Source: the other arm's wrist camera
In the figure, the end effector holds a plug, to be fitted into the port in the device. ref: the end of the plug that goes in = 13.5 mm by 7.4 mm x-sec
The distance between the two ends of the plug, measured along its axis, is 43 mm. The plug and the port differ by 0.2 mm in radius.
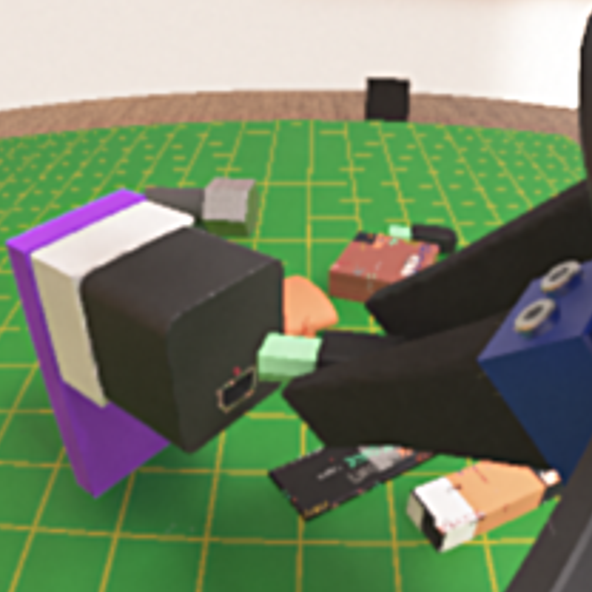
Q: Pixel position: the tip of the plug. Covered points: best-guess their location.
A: (263, 357)
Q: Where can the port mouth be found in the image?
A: (237, 390)
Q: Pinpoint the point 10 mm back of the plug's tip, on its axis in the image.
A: (303, 362)
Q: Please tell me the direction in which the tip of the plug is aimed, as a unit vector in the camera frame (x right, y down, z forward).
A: [-0.98, -0.12, 0.13]
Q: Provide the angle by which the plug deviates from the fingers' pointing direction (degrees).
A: 56.9
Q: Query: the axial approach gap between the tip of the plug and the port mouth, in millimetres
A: 14.8
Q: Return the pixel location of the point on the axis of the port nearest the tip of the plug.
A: (277, 412)
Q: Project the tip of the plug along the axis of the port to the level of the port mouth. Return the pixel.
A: (220, 336)
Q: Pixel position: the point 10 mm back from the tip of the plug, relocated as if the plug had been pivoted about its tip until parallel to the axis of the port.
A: (294, 373)
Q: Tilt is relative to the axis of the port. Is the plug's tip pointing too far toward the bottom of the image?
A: Yes
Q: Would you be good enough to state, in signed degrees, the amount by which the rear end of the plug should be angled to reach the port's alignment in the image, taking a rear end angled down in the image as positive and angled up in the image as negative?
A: +20.9°
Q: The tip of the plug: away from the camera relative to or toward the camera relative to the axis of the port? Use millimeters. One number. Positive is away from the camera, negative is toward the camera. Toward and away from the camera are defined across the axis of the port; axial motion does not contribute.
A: -18.9
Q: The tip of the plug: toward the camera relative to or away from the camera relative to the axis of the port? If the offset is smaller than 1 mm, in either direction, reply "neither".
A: toward
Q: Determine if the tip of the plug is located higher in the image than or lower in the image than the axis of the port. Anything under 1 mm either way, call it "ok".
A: higher
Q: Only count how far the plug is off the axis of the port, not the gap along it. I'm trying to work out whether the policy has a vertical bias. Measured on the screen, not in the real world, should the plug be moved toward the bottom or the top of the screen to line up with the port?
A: Bottom
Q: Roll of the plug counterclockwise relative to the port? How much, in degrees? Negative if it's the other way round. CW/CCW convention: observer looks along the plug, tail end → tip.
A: -13.7
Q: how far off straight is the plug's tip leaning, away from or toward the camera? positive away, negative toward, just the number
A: -22.2°
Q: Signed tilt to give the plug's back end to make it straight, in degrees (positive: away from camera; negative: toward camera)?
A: -22.2°
